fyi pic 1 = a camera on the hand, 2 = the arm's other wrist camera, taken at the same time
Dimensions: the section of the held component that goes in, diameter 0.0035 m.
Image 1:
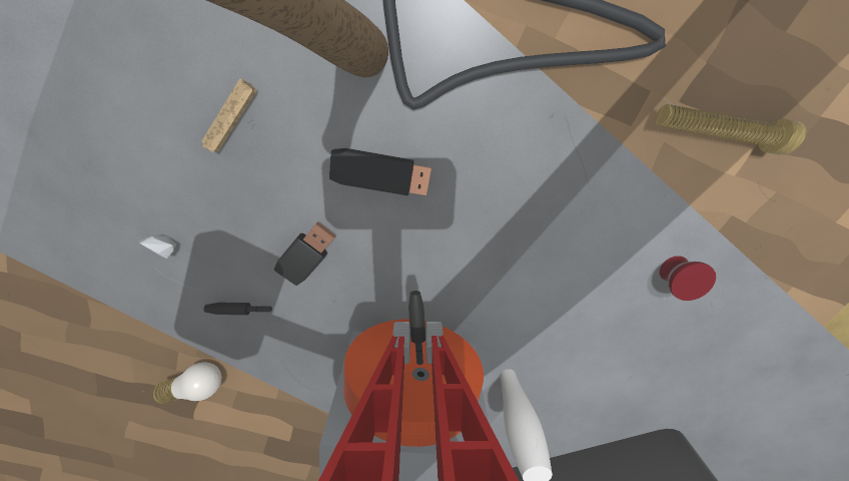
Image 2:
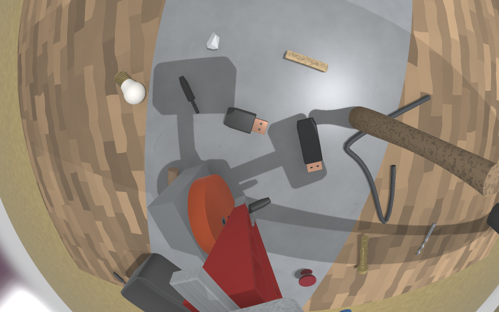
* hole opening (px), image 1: [420, 374]
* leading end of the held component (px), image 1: [420, 363]
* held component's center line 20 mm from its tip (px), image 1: [417, 328]
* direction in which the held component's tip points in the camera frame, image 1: [0.05, 0.95, 0.31]
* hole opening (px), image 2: [223, 221]
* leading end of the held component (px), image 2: [228, 218]
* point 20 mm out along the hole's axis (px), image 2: [246, 217]
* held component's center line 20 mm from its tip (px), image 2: [249, 209]
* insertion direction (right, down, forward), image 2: [-0.94, 0.27, 0.19]
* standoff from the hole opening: 4.0 mm
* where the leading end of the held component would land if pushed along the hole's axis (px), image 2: [224, 219]
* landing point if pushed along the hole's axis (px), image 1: [419, 369]
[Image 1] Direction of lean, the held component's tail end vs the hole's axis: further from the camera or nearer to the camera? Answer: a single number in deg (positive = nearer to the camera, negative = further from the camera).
-4
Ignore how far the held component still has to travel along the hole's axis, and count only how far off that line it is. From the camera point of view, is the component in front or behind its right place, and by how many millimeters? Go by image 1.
Behind, 2.9 mm
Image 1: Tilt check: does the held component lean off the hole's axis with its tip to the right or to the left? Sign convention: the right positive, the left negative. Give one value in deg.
11
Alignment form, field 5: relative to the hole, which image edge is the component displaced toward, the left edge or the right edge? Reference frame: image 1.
Left edge
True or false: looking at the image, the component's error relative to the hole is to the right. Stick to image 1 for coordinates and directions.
False
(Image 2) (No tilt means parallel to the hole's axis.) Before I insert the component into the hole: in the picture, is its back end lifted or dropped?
Lifted
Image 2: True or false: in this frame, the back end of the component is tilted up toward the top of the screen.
True
